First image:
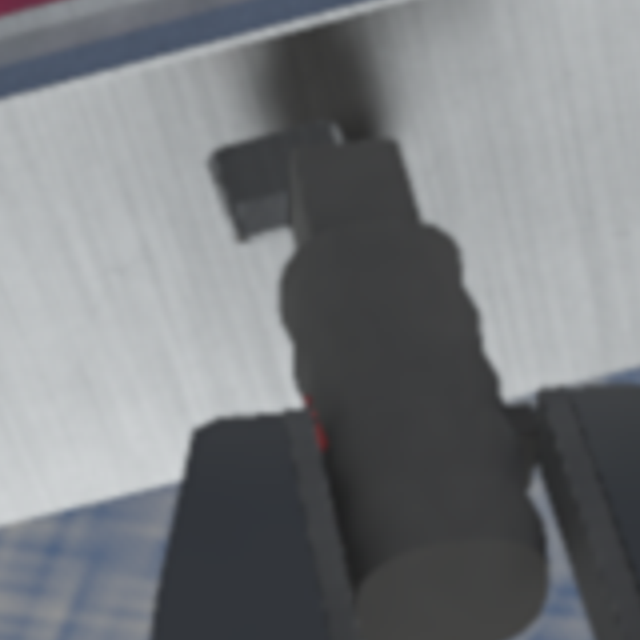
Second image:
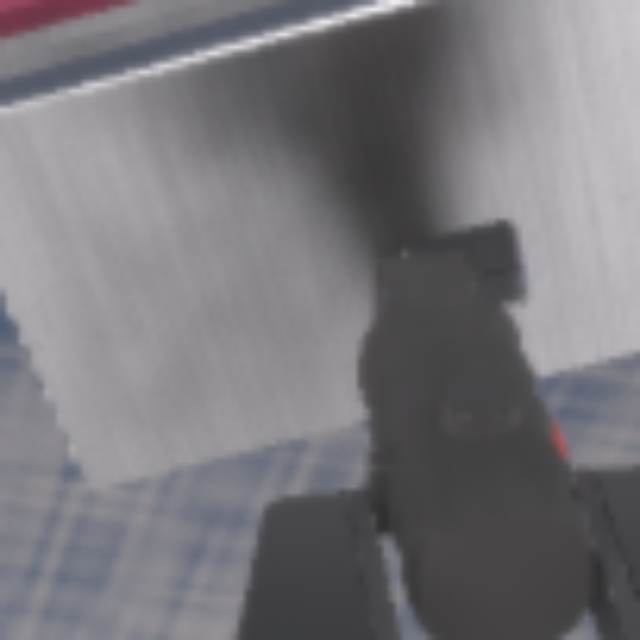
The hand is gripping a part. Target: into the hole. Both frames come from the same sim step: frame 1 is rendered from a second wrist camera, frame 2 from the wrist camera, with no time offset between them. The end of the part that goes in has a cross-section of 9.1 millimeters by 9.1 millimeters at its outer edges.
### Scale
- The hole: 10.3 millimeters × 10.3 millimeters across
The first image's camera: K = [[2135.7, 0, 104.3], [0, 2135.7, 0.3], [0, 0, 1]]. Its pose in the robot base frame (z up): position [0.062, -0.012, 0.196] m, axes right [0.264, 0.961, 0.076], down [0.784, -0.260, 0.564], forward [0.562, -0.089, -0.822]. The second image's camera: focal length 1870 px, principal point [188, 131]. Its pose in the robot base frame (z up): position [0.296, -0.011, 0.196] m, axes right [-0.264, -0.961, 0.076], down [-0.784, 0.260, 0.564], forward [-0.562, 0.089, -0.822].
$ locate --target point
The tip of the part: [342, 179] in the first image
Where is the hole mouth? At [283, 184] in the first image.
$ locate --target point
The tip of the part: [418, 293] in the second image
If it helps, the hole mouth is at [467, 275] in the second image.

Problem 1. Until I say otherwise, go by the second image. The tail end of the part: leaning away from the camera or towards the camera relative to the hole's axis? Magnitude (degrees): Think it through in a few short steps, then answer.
If it were straight, the part would be seen about 41° from end-on
It's seen about 35° from end-on
Its tail end leans 41 - 35 = 6° towards the camera, so its tip points away from the camera
Final answer: 6° towards
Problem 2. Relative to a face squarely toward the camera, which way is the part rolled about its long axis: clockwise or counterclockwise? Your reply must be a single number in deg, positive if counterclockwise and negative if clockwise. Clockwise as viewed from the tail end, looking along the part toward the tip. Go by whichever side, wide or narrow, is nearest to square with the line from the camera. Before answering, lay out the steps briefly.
Across its tip, its midline runs from [373, 296] to [464, 289]
Square to the camera, that would run from [375, 305] to [462, 280]
So it's rolled about 14° clockwise
Final answer: -14
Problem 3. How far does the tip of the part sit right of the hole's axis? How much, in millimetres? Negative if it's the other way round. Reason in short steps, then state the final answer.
Tip at [418, 293], hole at [467, 275]
Gap along the axis ≈ 1.0 mm
Pushed straight in, it lands at [417, 286]
Its miss has a component of 50.9 px left
Scale that way ≈ 10.56 px/mm
Offset = 50.9 / 10.56 = 4.8 mm
Final answer: -4.8
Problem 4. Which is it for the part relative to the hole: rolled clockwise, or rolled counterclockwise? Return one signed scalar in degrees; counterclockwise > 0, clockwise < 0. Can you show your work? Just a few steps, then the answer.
Across its tip, its midline runs from [373, 296] to [464, 289]
Matched to the hole, that would run from [374, 304] to [463, 281]
So it's rolled about 13° clockwise
Final answer: -13
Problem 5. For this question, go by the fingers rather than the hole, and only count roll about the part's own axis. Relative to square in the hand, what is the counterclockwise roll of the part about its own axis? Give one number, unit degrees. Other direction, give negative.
0
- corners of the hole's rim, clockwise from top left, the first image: [208, 153], [330, 121], [355, 213], [237, 244]
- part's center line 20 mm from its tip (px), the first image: [391, 367]
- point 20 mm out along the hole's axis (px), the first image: [321, 351]
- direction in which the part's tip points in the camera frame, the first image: [-0.10, -0.65, 0.76]
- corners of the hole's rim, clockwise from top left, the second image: [403, 249], [511, 220], [528, 301], [424, 328]
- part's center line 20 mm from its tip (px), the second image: [456, 421]
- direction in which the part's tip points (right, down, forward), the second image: [-0.05, -0.47, 0.88]
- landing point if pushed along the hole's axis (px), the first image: [340, 171]
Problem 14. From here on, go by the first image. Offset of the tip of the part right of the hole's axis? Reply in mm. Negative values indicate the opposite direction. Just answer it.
4.8
